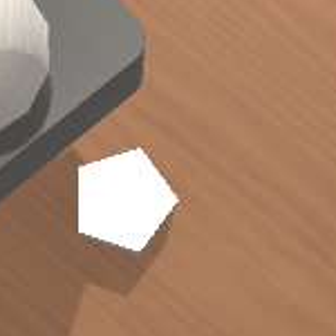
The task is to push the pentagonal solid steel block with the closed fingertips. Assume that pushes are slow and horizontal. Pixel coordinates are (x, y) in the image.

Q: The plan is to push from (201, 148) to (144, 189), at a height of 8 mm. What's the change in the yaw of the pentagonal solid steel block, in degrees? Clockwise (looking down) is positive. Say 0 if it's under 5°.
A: 0

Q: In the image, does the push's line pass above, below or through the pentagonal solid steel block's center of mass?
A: Through it

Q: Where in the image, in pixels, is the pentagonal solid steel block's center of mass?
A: (123, 202)
